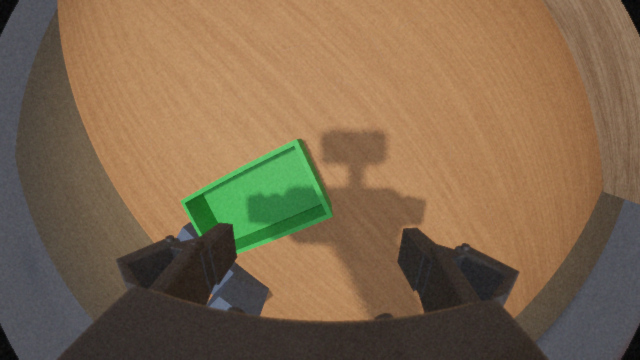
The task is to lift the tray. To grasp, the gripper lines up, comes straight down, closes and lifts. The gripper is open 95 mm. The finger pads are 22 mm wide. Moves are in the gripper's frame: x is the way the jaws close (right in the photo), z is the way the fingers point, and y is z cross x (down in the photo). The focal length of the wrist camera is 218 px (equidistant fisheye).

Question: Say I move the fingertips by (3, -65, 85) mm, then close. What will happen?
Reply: A finger catches its edge, and pushes it aside.

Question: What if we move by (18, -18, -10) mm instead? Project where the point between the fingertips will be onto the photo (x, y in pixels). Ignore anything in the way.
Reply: (354, 224)

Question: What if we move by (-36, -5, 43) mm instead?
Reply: (269, 210)
